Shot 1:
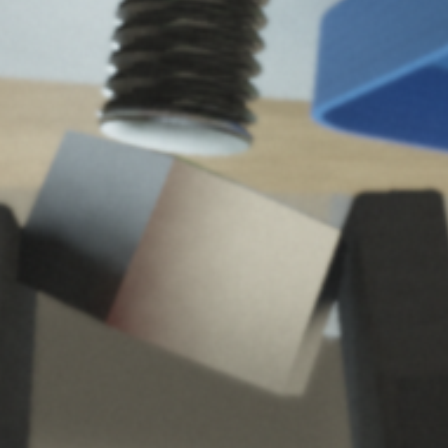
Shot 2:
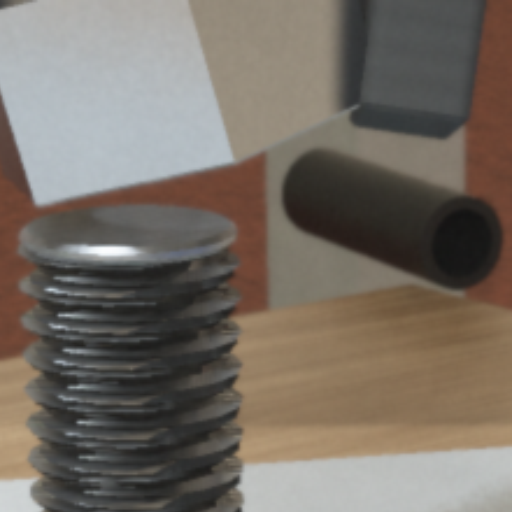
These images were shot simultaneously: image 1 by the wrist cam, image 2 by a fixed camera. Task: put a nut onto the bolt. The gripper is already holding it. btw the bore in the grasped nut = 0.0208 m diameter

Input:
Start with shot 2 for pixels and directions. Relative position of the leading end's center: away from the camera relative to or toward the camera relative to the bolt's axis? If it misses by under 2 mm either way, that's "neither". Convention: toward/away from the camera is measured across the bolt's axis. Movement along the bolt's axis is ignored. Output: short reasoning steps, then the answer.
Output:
Shot 2: leading end at [190, 138], bolt at [128, 225]
Shot 1: leading end at [214, 193], bolt at [175, 138]
Let g be the gap along the axis, d the offset away from shot 2's camera, and s the offset to the right in shot 2
s ≈ 5.7 mm
In shot 2 it looks 7.6 mm out along the axis: 0.98 g + 0.2 d = 7.6
In shot 1 it looks 5.7 mm out along the axis: 0.98 g - 0.19 d - 0.02 s = 5.7
Solving: g = 6.8 mm, d = 4.6 mm
So: Away
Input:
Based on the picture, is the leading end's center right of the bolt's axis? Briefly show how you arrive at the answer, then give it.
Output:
Leading end at [190, 138], bolt at [128, 225]
Gap along the axis ≈ 6.8 mm
Pushed straight on, it lands at [192, 213]
Its miss has a component of 64.2 px right
Scale that way ≈ 11.21 px/mm
Offset = 64.2 / 11.21 = 5.7 mm
So: Yes
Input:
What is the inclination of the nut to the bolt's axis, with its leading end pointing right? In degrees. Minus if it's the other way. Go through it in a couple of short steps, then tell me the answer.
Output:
Leading end at [190, 138]
10 mm back along its center line: [158, 29]
If it were straight, that would be at [187, 25]
The difference has a component of 28.9 px left
At about 11.34 px/mm, that's 28.9 / 11.34 = 2.5 mm
Its tail end leans asin(2.5 / 10) = 14° that way, so its leading end points right
So: 14
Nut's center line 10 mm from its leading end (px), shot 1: [181, 276]
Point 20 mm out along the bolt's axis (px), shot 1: [152, 306]
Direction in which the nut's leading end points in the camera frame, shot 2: [0.26, 0.91, 0.34]
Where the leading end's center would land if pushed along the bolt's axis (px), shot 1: [221, 136]
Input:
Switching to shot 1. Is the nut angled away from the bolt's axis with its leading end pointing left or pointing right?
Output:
Right
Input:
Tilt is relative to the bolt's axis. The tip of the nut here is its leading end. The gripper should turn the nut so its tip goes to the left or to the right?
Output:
So the tip goes to the left.
